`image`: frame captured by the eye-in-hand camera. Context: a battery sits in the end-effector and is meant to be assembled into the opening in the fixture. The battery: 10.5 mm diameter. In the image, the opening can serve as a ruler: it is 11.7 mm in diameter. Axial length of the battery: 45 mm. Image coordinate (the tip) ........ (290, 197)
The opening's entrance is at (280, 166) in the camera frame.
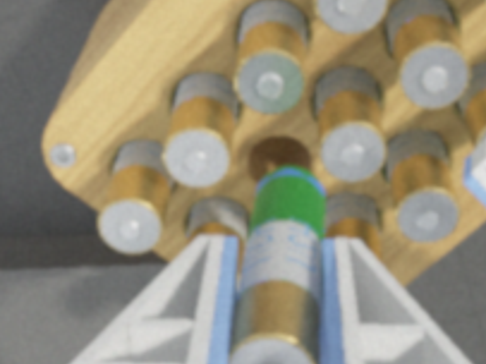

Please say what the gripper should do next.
Swing the battery's rear end 3° right and 4° away from the camera, pivoting on its tip. Move the battery 1.8 mm left and 9.1 mm away from the camera. Then push it straight in.

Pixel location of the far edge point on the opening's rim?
(279, 194)

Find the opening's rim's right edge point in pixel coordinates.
(312, 166)

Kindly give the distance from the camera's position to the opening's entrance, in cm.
17.2 cm

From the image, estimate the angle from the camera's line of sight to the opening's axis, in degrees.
29°

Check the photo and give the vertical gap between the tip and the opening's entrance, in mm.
26.0 mm

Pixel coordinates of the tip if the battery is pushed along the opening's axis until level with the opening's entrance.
(291, 120)

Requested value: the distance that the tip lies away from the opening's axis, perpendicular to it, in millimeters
9.2 mm
